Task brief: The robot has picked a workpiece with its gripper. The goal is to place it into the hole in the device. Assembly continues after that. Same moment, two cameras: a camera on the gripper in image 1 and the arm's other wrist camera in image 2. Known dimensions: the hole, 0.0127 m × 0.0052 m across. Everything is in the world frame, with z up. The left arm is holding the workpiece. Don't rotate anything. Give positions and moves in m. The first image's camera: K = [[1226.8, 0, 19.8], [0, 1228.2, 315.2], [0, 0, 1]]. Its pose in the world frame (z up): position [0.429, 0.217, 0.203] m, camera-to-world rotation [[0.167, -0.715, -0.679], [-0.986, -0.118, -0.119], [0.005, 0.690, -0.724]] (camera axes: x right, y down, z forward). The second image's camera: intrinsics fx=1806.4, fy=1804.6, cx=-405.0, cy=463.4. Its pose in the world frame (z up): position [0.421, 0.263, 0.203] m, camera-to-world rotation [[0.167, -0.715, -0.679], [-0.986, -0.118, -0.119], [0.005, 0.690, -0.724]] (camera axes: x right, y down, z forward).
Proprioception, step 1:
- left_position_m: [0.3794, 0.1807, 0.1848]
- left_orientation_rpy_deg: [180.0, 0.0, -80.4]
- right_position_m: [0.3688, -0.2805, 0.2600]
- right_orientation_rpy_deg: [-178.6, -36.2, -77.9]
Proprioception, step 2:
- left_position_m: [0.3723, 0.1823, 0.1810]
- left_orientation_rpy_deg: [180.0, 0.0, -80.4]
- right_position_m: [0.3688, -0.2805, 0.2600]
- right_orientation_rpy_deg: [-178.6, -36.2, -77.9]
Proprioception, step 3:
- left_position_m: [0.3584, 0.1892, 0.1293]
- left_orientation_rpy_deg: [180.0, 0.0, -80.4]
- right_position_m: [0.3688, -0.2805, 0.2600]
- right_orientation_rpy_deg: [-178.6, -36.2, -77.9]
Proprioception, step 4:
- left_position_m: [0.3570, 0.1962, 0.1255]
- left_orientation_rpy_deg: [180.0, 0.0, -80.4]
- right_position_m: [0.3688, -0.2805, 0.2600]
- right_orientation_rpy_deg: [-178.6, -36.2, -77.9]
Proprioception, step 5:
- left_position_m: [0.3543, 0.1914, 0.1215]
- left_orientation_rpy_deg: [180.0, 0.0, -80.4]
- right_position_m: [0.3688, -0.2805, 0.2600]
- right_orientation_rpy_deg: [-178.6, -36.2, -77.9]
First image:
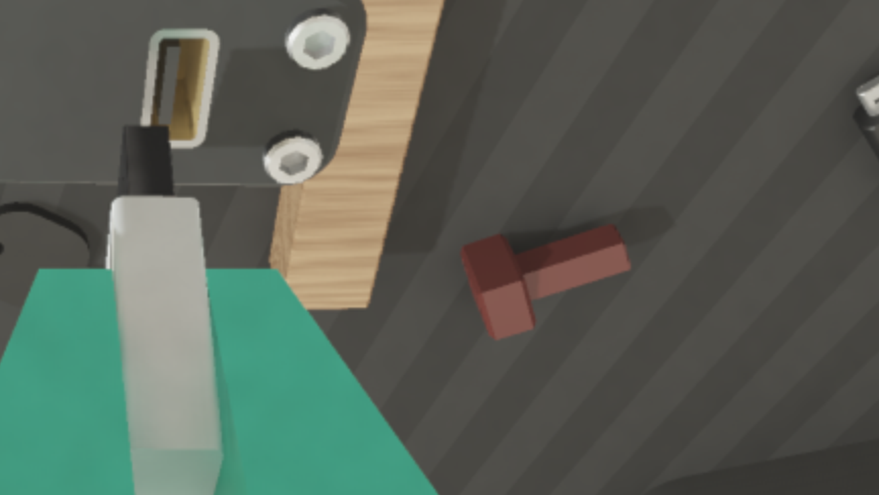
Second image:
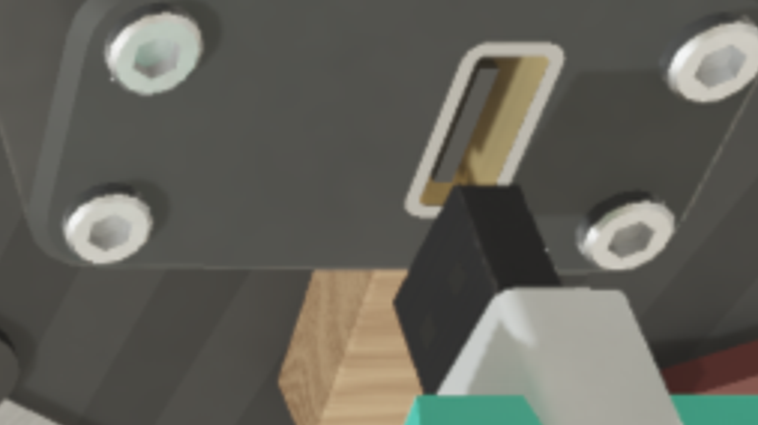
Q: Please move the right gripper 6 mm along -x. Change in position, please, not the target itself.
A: [-0.0060, 0.0000, 0.0000]
